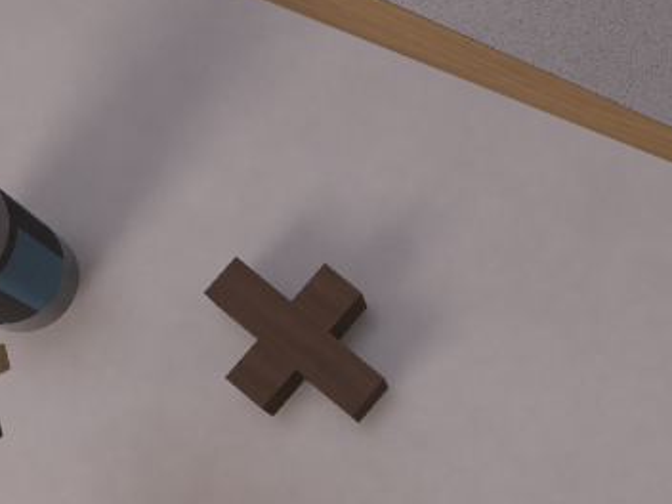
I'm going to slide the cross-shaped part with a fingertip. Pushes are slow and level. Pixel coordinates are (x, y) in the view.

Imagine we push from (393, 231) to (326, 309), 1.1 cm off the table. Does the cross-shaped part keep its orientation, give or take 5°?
Yes.
